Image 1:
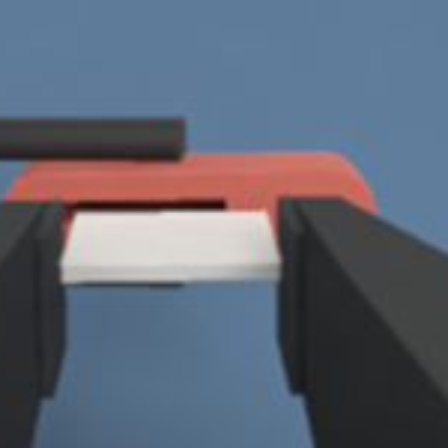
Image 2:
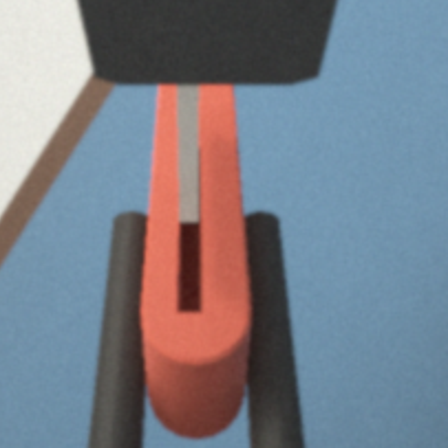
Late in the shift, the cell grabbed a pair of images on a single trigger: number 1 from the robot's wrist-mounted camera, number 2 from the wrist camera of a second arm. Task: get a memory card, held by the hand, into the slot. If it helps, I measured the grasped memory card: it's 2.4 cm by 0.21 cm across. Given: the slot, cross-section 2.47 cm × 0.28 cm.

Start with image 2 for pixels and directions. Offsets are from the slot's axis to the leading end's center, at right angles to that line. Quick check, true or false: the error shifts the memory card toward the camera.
False

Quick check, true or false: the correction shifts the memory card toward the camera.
True

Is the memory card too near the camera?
No
